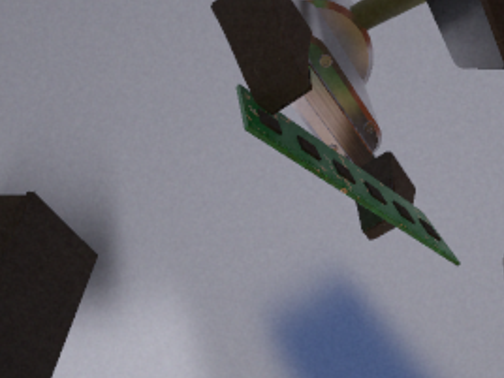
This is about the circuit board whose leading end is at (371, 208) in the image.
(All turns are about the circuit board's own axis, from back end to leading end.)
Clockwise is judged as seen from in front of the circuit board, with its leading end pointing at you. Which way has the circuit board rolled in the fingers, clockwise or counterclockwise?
Counterclockwise

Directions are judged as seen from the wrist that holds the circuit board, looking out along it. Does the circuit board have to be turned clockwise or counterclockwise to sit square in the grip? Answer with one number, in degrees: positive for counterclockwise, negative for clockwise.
17

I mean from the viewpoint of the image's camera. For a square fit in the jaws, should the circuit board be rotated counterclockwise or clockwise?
Clockwise
